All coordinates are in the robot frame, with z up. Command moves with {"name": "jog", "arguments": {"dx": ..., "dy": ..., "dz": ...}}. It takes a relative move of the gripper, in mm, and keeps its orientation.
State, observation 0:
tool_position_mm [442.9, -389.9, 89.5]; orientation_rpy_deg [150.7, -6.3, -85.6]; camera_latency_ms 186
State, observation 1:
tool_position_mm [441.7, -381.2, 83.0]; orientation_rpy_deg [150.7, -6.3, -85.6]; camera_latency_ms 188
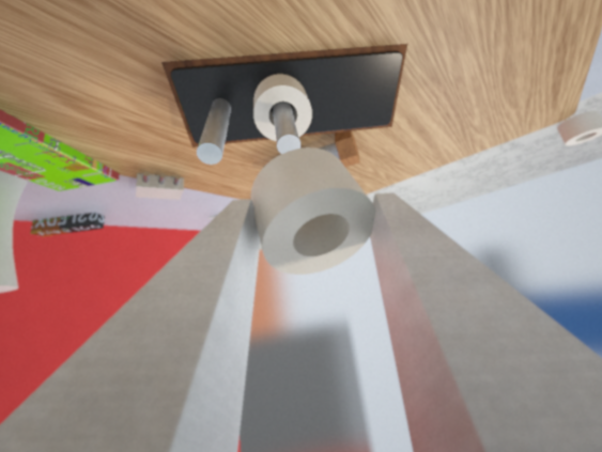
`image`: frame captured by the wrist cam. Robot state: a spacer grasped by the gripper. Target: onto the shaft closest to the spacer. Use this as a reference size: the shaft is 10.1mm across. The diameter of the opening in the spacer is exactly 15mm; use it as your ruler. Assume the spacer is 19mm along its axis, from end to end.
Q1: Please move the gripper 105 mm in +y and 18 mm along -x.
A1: {"name": "jog", "arguments": {"dx": -18.0, "dy": 105.0, "dz": 0.0}}

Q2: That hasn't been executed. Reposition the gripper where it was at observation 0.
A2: {"name": "jog", "arguments": {"dx": 1.2, "dy": -8.7, "dz": 6.5}}
